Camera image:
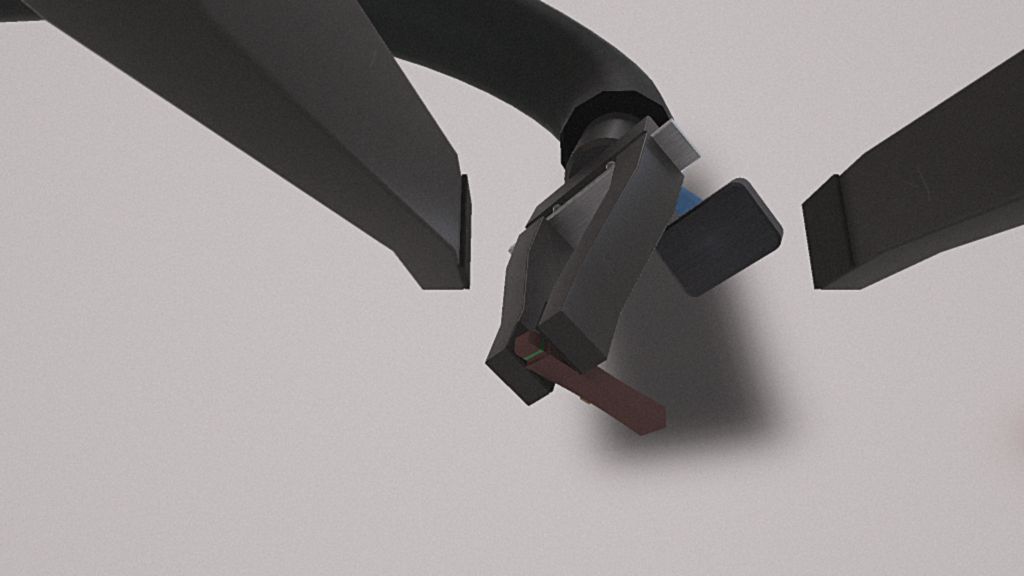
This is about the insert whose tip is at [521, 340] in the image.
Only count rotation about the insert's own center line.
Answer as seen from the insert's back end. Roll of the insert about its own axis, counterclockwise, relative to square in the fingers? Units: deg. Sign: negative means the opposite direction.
9
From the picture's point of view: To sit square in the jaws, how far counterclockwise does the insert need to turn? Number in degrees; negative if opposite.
9
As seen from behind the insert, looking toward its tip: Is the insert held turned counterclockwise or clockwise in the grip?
Counterclockwise
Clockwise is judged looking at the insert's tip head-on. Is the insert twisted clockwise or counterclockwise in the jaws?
Clockwise
